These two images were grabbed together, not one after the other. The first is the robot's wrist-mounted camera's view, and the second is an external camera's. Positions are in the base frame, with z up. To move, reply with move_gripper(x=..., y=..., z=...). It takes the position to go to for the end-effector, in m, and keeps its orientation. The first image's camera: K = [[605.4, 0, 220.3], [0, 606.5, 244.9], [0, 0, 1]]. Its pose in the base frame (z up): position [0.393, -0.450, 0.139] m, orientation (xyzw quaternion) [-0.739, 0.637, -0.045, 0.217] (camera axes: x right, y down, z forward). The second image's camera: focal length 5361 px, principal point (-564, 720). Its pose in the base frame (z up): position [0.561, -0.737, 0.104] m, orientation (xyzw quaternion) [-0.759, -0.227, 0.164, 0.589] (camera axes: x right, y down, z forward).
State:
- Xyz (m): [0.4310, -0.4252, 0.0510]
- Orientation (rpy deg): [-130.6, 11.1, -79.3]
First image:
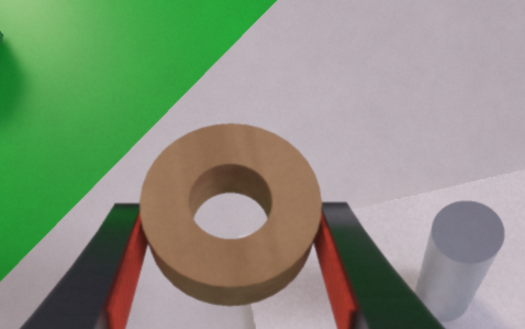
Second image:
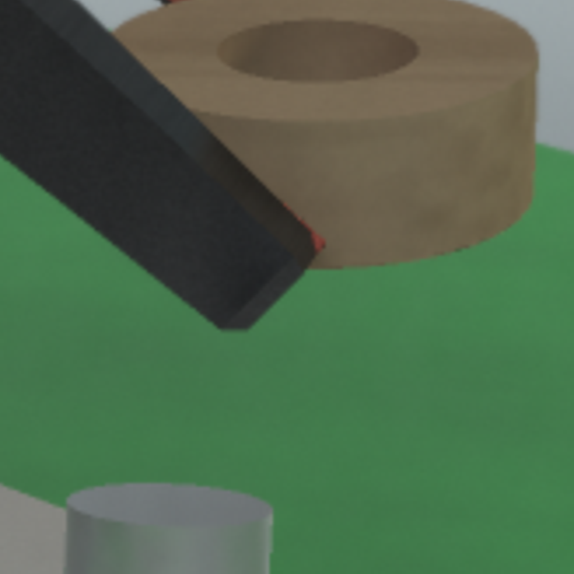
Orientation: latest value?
[-130.6, 11.1, -79.3]
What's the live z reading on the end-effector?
0.0510
